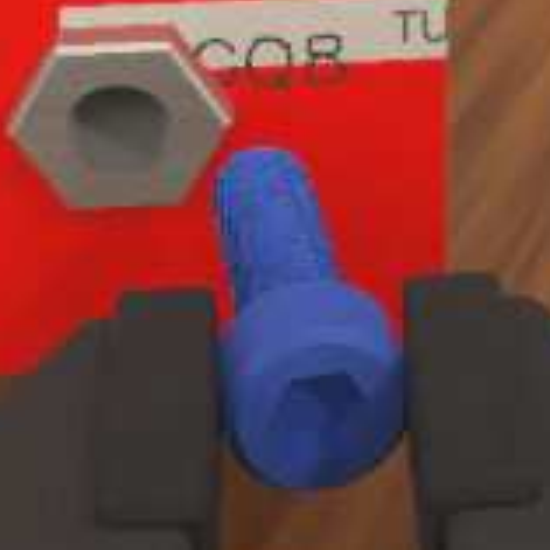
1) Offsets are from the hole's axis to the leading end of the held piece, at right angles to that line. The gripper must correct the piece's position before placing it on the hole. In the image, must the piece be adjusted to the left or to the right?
To the left
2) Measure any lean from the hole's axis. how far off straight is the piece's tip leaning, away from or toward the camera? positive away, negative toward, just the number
+7°
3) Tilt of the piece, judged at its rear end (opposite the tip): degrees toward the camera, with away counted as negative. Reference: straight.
7°
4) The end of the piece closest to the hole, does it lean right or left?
It leans left.
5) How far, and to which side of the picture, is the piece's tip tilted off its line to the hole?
7° to the left
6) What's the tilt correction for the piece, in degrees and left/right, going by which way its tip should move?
7° right
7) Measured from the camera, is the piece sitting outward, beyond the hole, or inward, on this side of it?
Inward
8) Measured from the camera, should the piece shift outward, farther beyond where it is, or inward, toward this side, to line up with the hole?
Outward
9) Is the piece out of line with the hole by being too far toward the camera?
Yes
